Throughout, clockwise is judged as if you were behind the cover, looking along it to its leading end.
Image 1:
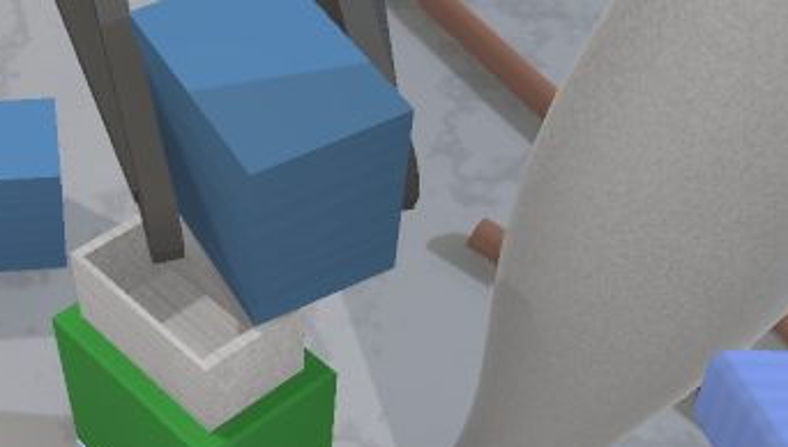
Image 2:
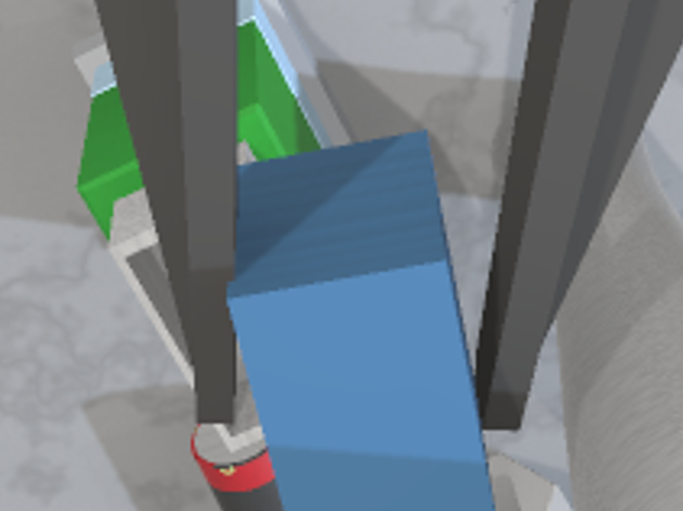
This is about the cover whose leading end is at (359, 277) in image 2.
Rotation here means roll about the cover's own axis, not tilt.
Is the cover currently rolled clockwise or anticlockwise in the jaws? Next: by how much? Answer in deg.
13.4° anticlockwise
